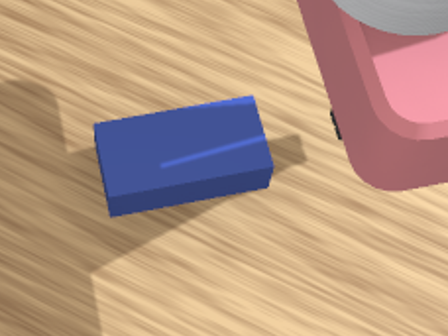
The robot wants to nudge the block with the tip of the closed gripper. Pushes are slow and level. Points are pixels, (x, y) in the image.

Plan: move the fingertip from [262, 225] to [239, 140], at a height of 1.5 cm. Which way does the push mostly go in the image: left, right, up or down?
up

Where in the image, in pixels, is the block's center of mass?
[181, 156]

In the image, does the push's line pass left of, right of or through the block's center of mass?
Right of it

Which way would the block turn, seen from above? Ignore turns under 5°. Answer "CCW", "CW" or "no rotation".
CCW
